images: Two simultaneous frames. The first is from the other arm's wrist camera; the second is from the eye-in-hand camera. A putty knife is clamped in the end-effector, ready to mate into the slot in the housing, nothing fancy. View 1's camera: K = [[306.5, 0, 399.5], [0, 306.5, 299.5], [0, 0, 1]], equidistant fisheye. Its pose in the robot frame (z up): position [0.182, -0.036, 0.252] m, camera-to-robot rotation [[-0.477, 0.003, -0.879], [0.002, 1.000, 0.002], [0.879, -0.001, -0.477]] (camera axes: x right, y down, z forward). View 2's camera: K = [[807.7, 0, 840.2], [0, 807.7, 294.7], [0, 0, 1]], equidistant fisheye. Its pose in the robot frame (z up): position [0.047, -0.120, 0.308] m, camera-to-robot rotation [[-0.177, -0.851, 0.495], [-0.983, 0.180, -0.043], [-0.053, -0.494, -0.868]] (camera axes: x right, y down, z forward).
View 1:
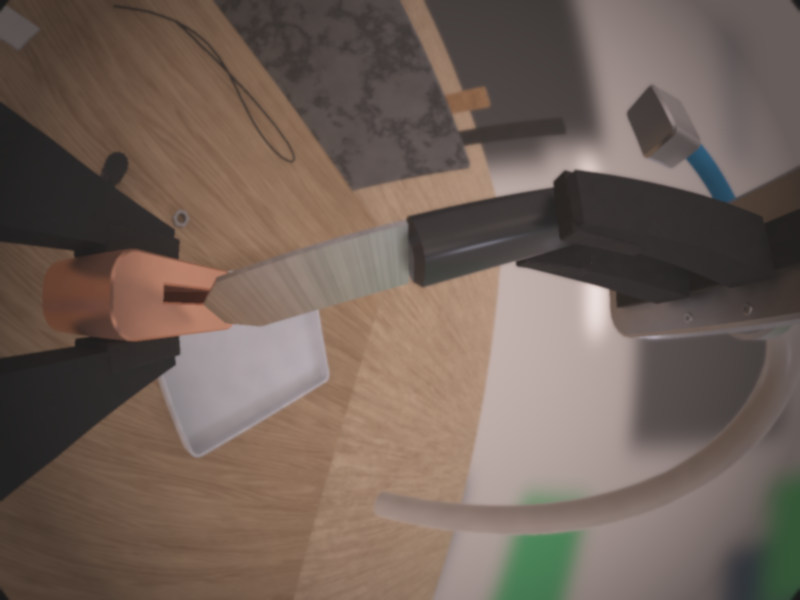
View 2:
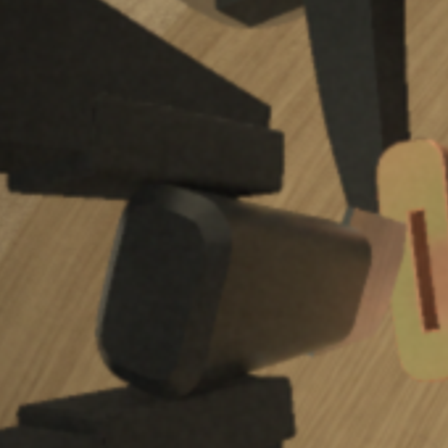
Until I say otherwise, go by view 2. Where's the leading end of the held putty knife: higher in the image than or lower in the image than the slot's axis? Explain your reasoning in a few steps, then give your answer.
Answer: Tip at (395, 278), slot at (422, 270)
Gap along the axis ≈ 5.3 mm
Pushed straight in, it lands at (406, 278)
Its miss has a component of 8.2 px down in the image
Scale that way ≈ 4.49 px/mm
Offset = 8.2 / 4.49 = 1.8 mm
=> lower

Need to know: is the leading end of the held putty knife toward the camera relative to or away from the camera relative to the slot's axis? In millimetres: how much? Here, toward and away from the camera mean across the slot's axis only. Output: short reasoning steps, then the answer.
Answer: View 2: tip at (395, 278), slot at (422, 270)
View 1: tip at (214, 313), slot at (196, 295)
Let g be the gap along the axis, d the offset away from view 2's camera, and s the offset downward in view 2
s ≈ 1.8 mm
In view 2 it looks 6.2 mm out along the axis: 0.45 g + 0.89 d - 0.01 s = 6.2
In view 1 it looks 4.9 mm out along the axis: 0.82 g - 0.12 d + 0.56 s = 4.9
Solving: g = 5.4 mm, d = 4.3 mm
=> 4.3 mm away

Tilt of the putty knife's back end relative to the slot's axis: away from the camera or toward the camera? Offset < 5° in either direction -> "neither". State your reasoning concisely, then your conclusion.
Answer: If it were straight, the putty knife would be seen about 29° from end-on
It's seen about 13° from end-on
Its back end leans 29 - 13 = 16° toward the camera, so its tip points away from the camera
=> toward

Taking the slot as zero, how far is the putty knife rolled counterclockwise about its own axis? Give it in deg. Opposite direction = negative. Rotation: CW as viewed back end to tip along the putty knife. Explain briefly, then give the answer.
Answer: Across its tip, its midline runs from (388, 302) to (402, 254)
Matched to the slot, that would run from (398, 303) to (391, 253)
So it's rolled about 26° clockwise
=> -26

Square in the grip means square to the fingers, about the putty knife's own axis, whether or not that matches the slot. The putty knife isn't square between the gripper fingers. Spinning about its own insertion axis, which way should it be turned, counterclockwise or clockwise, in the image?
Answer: counterclockwise

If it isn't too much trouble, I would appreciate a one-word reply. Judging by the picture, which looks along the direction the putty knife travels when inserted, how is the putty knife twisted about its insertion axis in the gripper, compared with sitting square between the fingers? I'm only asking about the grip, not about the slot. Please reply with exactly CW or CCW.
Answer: CW

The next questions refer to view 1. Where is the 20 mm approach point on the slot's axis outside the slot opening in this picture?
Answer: (263, 295)

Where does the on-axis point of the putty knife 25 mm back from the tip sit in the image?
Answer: (302, 285)

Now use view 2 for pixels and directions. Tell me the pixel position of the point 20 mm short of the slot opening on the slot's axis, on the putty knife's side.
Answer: (379, 269)

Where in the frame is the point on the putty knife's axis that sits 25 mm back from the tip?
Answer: (367, 279)

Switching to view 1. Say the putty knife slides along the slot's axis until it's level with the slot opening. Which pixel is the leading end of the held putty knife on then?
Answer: (198, 313)
